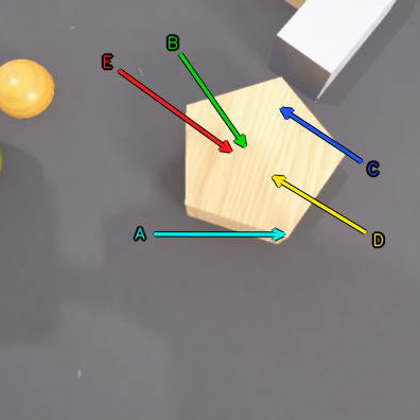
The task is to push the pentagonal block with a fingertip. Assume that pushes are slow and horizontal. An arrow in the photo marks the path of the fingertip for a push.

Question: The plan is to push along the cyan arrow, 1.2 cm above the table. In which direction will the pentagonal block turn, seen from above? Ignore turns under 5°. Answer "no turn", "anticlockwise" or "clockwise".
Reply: anticlockwise
